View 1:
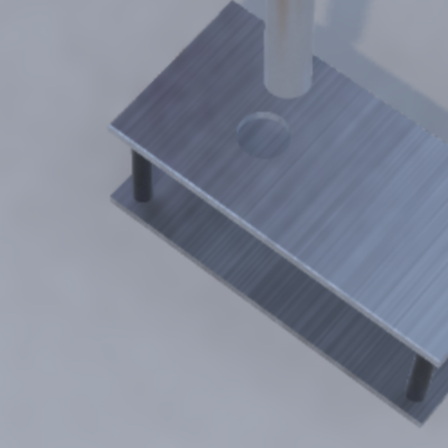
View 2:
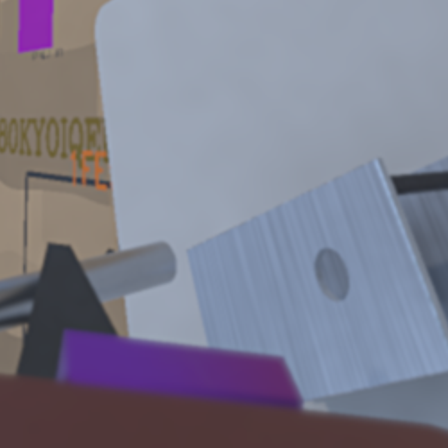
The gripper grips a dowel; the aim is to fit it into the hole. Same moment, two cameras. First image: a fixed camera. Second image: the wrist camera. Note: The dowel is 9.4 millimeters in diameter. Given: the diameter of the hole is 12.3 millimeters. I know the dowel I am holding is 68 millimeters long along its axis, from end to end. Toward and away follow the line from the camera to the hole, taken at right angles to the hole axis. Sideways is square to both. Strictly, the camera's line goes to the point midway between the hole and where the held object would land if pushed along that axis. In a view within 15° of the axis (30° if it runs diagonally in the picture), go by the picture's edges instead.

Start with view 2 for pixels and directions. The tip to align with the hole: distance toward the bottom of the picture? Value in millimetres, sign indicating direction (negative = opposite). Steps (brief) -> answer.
Tip at (167, 260), hole at (331, 274)
Gap along the axis ≈ 43.0 mm
Pushed straight in, it lands at (292, 243)
Its miss has a component of 36.0 px toward the top of the picture
Scale that way ≈ 4.35 px/mm
Offset = 36.0 / 4.35 = 8.3 mm
Answer: 8.3
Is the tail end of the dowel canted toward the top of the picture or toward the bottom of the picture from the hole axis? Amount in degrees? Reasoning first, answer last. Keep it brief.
Tip at (167, 260)
30 mm back along its center line: (73, 285)
If it were straight, that would be at (63, 275)
The difference has a component of 12.4 px toward the bottom of the picture
At about 5.05 px/mm, that's 12.4 / 5.05 = 2.5 mm
Its tail end leans asin(2.5 / 30) = 5° that way, so its tip points toward the top of the picture
Answer: Down, 5 degrees
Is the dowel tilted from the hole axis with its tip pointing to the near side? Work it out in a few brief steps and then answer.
If it were straight, the dowel would be seen about 56° from end-on
It's seen about 48° from end-on
Its tail end leans 56 - 48 = 8° to the near side, so its tip points to the far side
Answer: No
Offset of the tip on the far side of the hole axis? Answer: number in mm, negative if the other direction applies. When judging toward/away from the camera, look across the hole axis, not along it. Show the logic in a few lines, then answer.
View 2: tip at (167, 260), hole at (331, 274)
View 1: tip at (287, 85), hole at (263, 135)
Let g be the gap along the axis, d the offset away from view 2's camera, and s the offset downward in view 2
s ≈ -8.3 mm
In view 2 it looks 39.3 mm out along the axis: 0.72 g + 0.69 d + 0.02 s = 39.3
In view 1 it looks 10.3 mm out along the axis: 0.52 g - 0.56 d + 0.64 s = 10.3
Solving: g = 43.1 mm, d = 12.2 mm
Answer: 12.2
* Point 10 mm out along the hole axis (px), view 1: (266, 111)
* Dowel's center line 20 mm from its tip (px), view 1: (289, 15)
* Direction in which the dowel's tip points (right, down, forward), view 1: [0.05, 0.61, 0.79]
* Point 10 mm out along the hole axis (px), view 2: (303, 279)
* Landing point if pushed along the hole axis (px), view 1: (275, 192)
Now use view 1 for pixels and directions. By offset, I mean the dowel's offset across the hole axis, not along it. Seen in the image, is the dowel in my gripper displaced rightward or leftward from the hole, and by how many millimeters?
Rightward, 3.9 mm
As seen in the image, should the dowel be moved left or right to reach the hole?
Left
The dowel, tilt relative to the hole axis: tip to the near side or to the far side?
Near side
